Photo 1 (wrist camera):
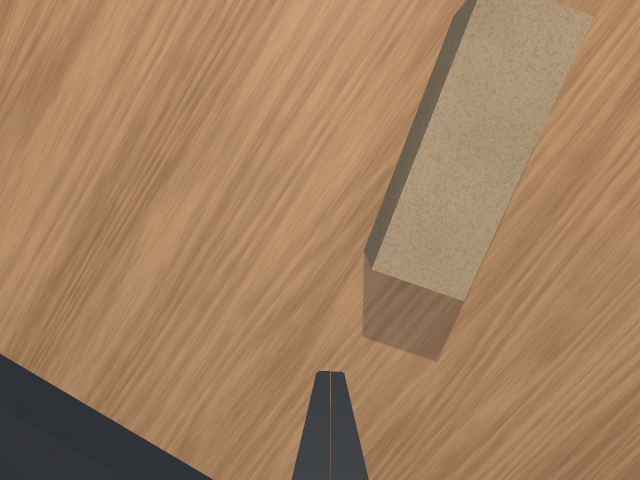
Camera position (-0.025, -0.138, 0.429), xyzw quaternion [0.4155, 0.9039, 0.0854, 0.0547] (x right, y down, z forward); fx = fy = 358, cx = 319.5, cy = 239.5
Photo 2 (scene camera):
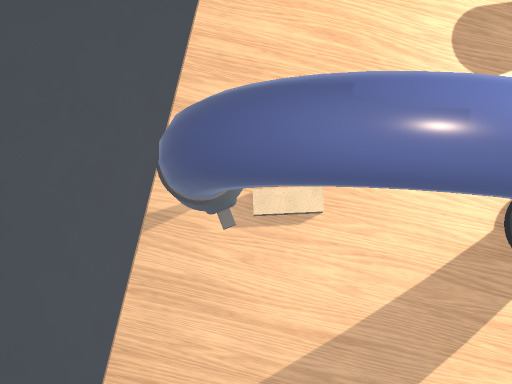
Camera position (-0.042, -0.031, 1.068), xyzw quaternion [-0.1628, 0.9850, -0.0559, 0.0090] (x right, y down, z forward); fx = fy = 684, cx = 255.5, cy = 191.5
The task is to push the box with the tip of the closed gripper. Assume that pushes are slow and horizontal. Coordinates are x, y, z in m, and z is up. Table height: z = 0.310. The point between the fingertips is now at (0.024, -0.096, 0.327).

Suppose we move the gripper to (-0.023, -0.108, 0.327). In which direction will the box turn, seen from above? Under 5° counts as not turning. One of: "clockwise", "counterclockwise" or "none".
none
